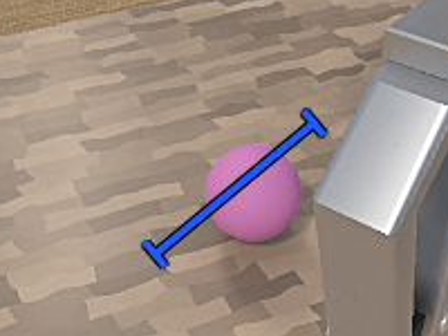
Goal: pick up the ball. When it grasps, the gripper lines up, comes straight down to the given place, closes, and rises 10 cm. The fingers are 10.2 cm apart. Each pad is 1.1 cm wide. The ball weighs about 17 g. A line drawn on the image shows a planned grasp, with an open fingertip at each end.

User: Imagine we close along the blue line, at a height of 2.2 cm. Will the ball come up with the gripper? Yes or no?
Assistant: Yes
